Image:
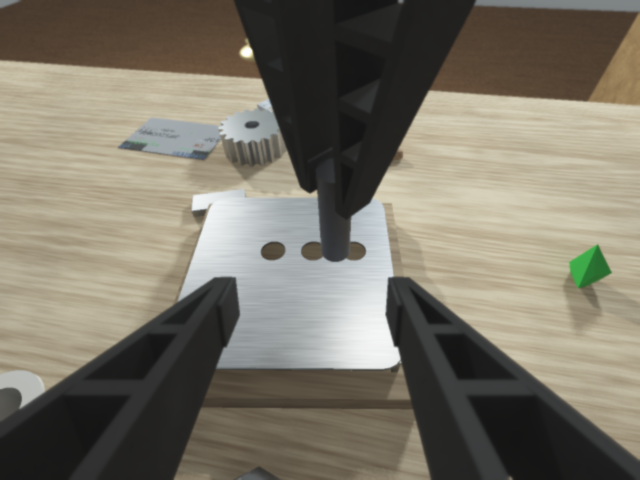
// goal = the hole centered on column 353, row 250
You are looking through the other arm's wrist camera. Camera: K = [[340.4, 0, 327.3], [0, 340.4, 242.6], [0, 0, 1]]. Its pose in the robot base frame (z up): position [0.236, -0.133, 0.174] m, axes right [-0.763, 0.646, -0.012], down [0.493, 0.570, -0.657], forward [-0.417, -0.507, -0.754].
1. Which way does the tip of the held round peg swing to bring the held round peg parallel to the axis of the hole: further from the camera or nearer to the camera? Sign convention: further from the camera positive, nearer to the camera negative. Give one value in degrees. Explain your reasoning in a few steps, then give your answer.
If it were straight, the held round peg would be seen about 40° from end-on
It's seen about 37° from end-on
Its top leans 40 - 37 = 3° nearer to the camera, so its tip points further from the camera
=> -3
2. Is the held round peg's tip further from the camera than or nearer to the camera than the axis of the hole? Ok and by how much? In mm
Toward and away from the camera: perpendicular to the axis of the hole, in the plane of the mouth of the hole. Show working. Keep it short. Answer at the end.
Tip at (335,250), hole at (353,250)
Gap along the axis ≈ 25.1 mm
Pushed straight in, it lands at (335,281)
Its miss has a component of 31.2 px nearer to the camera
Scale that way ≈ 1.48 px/mm
Offset = 31.2 / 1.48 = 21.1 mm
=> Nearer, 21.1 mm
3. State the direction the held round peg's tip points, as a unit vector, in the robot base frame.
[-0.05, -0.03, -1.00]
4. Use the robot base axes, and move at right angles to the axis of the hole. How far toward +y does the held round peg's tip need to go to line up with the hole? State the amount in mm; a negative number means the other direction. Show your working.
Move to the right ≈ 9.2 mm, along [-0.72, 0.70, 0.00]
Move further from the camera ≈ 21.1 mm, along [-0.70, -0.72, 0.00]
y: 9.2 × 0.7 + 21.1 × -0.72 = -8.8 mm
=> -8.8
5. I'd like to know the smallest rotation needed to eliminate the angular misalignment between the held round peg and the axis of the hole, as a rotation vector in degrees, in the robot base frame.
[2, -3, 0]
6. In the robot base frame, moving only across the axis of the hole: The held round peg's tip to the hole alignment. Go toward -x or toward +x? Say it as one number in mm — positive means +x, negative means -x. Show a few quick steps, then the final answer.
Move to the right ≈ 9.2 mm, along [-0.72, 0.70, 0.00]
Move further from the camera ≈ 21.1 mm, along [-0.70, -0.72, 0.00]
x: 9.2 × -0.72 + 21.1 × -0.7 = -21.4 mm
=> -21.4
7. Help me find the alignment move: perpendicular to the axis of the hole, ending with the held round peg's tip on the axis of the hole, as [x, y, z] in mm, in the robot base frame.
[-21.3, -8.8, 0.0]
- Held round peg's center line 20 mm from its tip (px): (335,221)
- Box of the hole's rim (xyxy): [341, 241, 366, 260]
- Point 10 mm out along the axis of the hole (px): (354,238)
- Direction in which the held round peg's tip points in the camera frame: [0.03, 0.61, 0.79]
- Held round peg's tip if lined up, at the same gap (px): (355,218)
